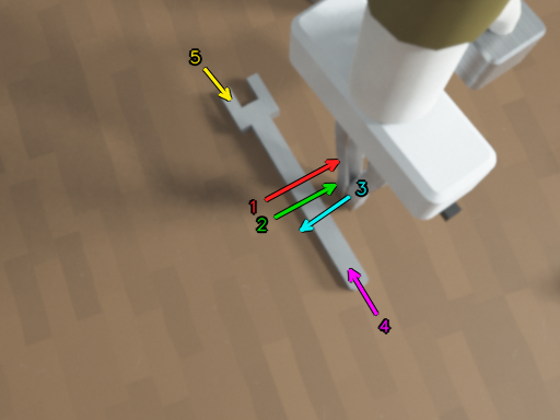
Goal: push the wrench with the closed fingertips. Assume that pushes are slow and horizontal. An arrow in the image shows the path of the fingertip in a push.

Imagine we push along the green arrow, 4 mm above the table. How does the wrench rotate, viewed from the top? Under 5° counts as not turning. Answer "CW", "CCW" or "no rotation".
CCW
